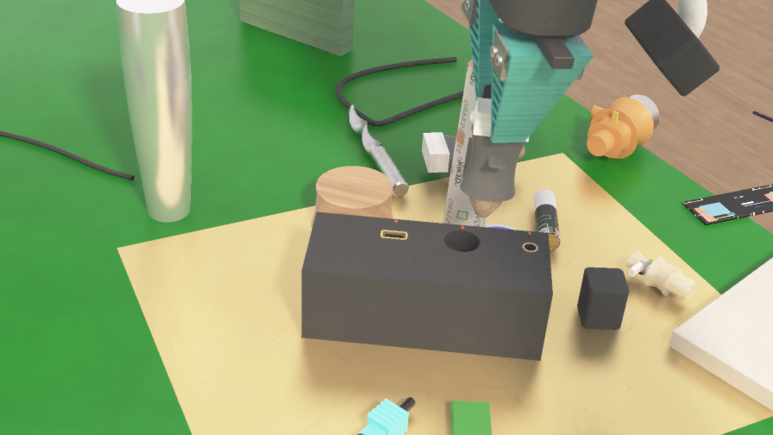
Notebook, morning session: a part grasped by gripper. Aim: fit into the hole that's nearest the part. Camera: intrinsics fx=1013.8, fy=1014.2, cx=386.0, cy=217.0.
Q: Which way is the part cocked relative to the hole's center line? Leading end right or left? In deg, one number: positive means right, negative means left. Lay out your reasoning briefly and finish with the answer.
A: Leading end at [482, 213]
30 mm back along its center line: [491, 170]
If it were straight, that would be at [487, 167]
The difference has a component of 3.9 px right
At about 1.87 px/mm, that's 3.9 / 1.87 = 2.1 mm
Its rear end leans asin(2.1 / 30) = 4° that way, so its leading end points left
=> -4

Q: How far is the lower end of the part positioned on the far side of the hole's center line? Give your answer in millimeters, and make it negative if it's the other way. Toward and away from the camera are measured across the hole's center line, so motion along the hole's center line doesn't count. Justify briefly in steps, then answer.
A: Leading end at [482, 213], hole at [462, 241]
Gap along the axis ≈ 14.3 mm
Pushed straight in, it lands at [479, 234]
Its miss has a component of 8.7 px away from the camera
Scale that way ≈ 1.04 px/mm
Offset = 8.7 / 1.04 = 8.4 mm
=> 8.4

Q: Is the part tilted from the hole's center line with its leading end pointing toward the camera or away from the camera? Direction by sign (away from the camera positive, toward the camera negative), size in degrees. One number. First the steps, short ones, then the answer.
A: Leading end at [482, 213]
30 mm back along its center line: [491, 170]
If it were straight, that would be at [487, 167]
The difference has a component of 1.6 px toward the camera
At about 0.98 px/mm, that's 1.6 / 0.98 = 1.6 mm
Its rear end leans asin(1.6 / 30) = 3° that way, so its leading end points away from the camera
=> 3

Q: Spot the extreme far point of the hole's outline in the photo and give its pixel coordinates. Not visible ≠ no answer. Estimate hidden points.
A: [463, 230]

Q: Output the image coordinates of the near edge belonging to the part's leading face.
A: [481, 217]

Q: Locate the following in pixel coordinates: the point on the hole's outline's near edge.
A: [460, 251]

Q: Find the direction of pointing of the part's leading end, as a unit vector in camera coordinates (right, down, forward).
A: [-0.11, 0.78, 0.62]

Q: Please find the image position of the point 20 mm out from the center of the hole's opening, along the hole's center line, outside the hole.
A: [465, 211]
